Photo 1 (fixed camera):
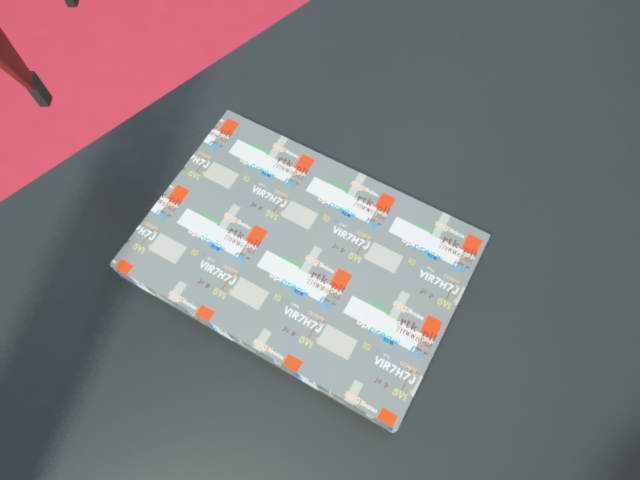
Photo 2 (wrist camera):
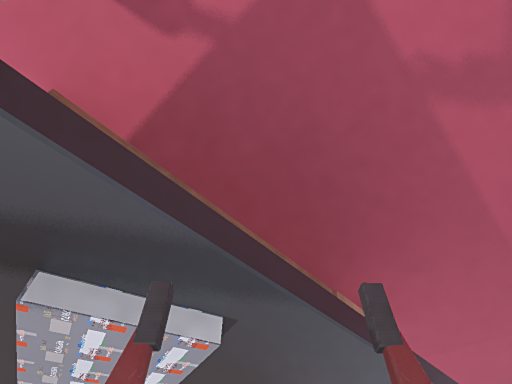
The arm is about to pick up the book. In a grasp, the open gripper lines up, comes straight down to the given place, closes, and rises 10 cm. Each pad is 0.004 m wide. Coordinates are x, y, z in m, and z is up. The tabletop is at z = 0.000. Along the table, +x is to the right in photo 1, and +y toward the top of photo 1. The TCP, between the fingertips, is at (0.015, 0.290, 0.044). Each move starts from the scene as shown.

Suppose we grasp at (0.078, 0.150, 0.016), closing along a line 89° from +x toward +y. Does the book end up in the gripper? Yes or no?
No

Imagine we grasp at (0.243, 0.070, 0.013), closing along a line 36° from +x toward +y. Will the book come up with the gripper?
No

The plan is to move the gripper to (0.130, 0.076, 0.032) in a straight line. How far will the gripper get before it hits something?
All the way

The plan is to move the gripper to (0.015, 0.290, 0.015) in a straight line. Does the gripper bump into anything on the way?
No.
